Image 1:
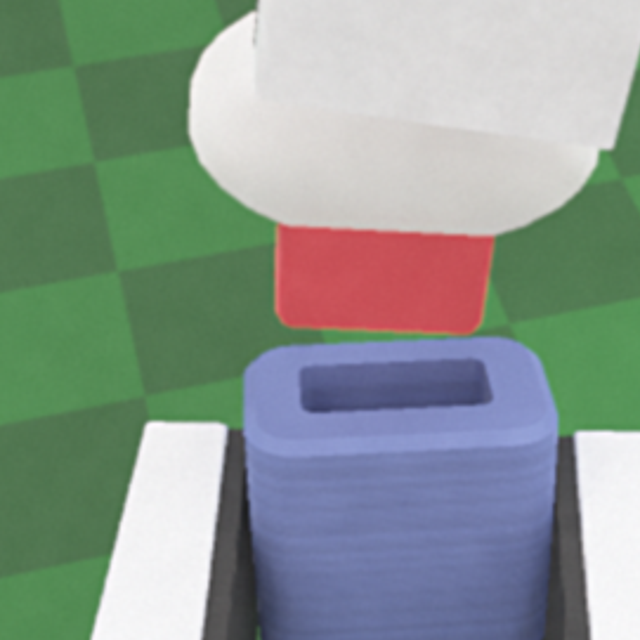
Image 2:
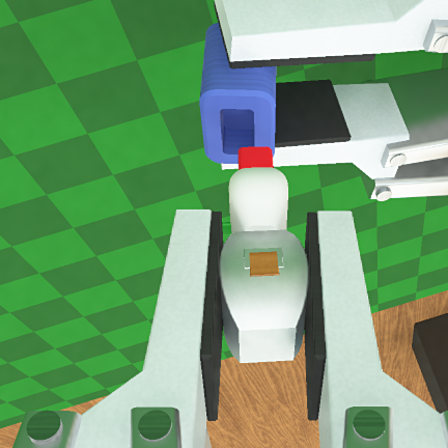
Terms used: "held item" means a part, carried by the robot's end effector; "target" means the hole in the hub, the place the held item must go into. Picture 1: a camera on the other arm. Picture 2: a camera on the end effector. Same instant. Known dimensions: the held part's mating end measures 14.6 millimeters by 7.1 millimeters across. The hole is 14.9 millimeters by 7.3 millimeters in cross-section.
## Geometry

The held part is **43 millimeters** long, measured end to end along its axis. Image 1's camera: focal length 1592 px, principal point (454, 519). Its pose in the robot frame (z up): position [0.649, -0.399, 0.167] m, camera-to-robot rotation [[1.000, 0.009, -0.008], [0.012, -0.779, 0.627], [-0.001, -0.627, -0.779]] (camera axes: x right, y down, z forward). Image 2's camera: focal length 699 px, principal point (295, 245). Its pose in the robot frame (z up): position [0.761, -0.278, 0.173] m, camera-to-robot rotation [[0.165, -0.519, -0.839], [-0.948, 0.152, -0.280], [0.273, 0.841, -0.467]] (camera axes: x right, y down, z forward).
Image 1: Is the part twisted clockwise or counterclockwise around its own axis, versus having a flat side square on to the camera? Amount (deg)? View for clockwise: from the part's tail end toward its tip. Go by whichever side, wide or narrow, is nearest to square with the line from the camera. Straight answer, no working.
Counterclockwise, 7 deg
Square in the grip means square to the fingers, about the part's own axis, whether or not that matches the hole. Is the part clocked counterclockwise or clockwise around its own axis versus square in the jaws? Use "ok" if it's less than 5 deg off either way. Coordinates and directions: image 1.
ok
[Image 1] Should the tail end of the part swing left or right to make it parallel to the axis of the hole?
Left
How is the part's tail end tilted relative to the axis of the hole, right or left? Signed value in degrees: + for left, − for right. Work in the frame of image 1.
-6
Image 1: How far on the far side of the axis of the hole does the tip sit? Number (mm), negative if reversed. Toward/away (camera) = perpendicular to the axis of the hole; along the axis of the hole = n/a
-4
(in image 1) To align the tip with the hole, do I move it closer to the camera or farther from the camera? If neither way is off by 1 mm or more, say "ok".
Farther
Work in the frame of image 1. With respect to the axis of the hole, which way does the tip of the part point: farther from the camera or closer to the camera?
Farther
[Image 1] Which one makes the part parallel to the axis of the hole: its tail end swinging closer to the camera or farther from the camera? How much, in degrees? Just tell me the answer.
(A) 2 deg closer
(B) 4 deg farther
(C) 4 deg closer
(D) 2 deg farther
B
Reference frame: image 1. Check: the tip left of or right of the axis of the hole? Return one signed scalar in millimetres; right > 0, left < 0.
-1
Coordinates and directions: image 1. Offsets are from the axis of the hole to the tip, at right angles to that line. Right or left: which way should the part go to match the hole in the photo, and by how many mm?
Right, 1 mm
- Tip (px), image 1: (377, 305)
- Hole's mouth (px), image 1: (394, 385)
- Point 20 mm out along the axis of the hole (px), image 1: (392, 140)
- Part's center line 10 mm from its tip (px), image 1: (389, 180)
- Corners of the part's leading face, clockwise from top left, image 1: (279, 276), (466, 285), (476, 334), (281, 326)
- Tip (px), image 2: (254, 170)
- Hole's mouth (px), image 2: (237, 132)
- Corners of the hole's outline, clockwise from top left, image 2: (219, 108), (254, 109), (254, 154), (222, 154)
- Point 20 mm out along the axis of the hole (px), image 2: (233, 206)
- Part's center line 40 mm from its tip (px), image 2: (266, 330)
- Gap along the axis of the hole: 9 mm
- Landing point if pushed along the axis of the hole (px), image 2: (256, 137)
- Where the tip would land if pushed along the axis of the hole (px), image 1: (378, 412)
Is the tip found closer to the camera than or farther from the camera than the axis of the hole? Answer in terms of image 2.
Farther
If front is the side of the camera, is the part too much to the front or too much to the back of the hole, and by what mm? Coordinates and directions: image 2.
Too much to the back, 1 mm.
